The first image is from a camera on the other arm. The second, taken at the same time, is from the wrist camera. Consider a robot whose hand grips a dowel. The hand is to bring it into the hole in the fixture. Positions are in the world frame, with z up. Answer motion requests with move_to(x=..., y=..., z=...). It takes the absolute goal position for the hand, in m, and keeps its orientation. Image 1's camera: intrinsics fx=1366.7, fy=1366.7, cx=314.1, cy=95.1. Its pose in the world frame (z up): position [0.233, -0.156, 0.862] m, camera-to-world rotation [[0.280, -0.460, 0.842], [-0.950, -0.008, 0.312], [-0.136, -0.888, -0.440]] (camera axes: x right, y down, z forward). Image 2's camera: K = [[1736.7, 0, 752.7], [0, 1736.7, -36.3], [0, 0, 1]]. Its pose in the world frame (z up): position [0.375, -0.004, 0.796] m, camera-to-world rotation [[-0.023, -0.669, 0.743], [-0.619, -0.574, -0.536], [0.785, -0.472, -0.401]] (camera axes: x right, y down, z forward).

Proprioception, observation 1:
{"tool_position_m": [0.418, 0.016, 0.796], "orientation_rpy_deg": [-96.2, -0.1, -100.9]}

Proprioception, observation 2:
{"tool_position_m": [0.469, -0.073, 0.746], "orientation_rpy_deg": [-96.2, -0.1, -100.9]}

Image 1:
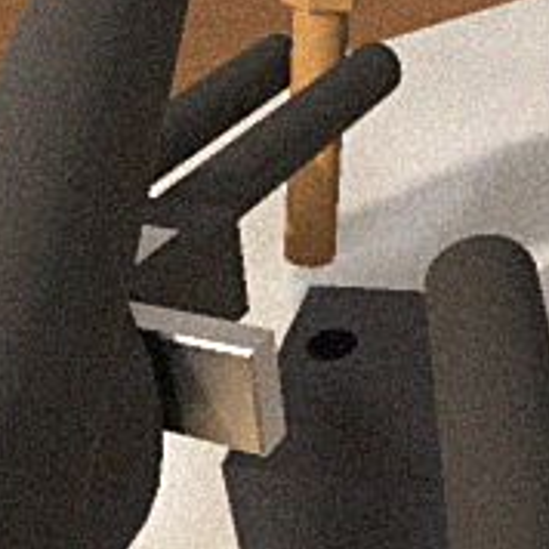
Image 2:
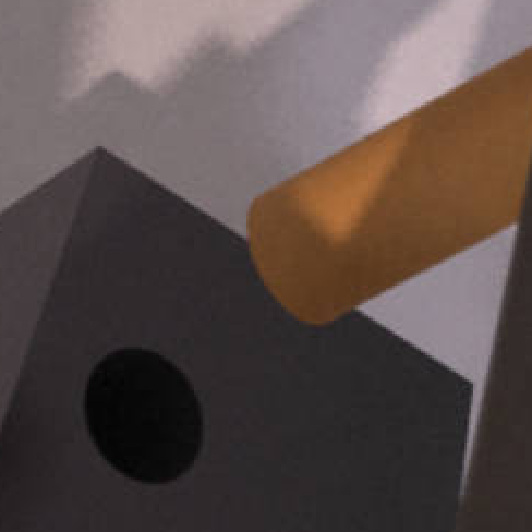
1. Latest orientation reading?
[-96.2, -0.1, -100.9]

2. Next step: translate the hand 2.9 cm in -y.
move_to(x=0.469, y=-0.102, z=0.746)

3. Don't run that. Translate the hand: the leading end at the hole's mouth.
move_to(x=0.465, y=-0.076, z=0.726)

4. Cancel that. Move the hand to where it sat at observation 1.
move_to(x=0.418, y=0.016, z=0.796)
